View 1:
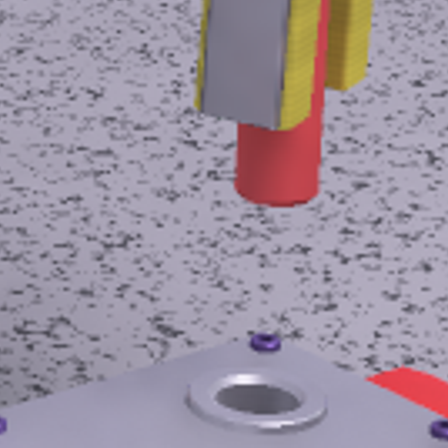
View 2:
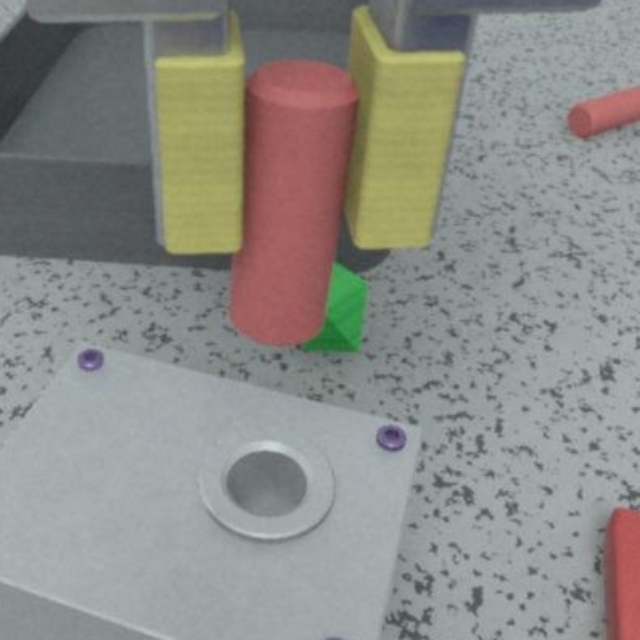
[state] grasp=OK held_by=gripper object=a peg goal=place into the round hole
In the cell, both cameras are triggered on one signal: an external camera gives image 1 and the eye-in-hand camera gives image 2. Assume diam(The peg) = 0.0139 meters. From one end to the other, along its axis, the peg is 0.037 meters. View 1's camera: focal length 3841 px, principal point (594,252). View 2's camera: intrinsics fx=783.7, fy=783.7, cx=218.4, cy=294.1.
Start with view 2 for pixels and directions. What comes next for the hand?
Tilt the peg's top 3° to the left and 4° nearer to the camera, pivoting on its lower end. Then push it straight in.
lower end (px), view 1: (276,197)
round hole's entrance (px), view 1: (257,394)
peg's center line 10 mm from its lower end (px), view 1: (279,139)
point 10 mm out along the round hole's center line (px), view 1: (262,339)
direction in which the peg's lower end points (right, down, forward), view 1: [-0.08, 0.96, 0.29]
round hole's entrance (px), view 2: (267,477)
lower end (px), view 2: (275,322)
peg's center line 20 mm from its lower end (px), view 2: (289,200)
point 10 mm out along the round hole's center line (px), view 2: (269,439)
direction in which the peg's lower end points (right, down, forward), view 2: [-0.05, 0.82, 0.57]
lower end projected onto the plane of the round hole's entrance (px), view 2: (267,477)
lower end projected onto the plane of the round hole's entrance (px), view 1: (258,394)
